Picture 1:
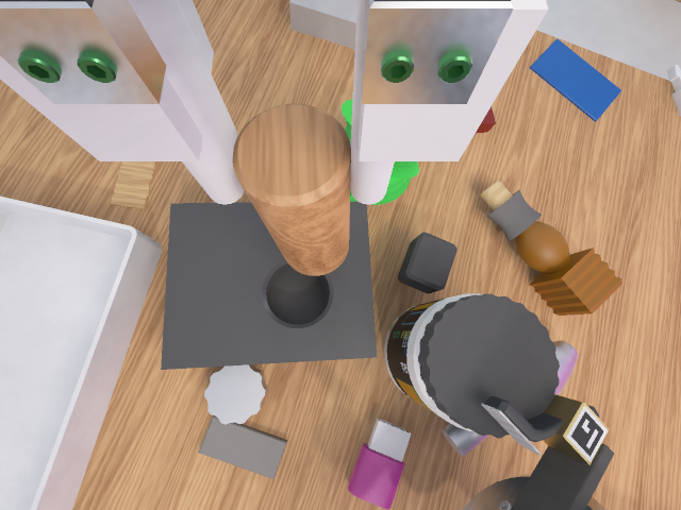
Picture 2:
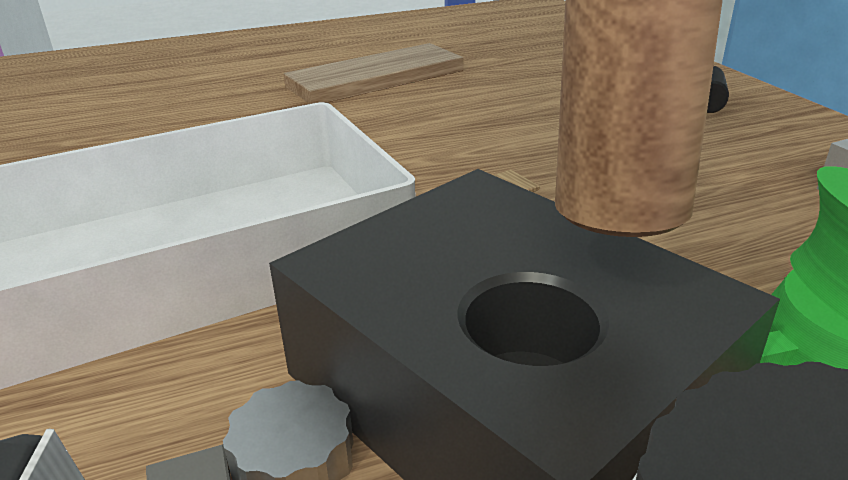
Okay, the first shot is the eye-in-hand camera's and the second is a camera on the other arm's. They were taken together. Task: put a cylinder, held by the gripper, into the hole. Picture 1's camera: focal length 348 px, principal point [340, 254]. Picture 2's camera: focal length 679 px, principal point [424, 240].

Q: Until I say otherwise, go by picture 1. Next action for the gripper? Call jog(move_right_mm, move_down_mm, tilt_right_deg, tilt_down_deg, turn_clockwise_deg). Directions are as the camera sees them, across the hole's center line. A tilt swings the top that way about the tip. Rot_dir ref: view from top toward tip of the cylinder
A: jog(-8.4, 20.1, 6, 5, 0)
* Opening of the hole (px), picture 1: [298, 292]
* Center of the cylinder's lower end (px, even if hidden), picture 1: [315, 244]
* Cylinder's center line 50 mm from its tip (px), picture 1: [303, 196]
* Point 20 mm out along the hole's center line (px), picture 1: [297, 287]
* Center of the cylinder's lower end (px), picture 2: [621, 213]
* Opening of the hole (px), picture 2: [532, 314]
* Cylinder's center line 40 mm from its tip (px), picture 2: [637, 43]
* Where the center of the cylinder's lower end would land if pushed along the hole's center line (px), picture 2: [608, 298]
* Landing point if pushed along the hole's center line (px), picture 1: [314, 255]
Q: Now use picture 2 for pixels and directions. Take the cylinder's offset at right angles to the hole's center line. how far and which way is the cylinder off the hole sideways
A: 19 mm right
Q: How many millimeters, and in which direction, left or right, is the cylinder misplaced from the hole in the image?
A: 19 mm, right
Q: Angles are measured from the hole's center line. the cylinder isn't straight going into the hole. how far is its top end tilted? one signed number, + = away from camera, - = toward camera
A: +8°
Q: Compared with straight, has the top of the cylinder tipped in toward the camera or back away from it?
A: It has tipped 8 degrees back away from the camera.
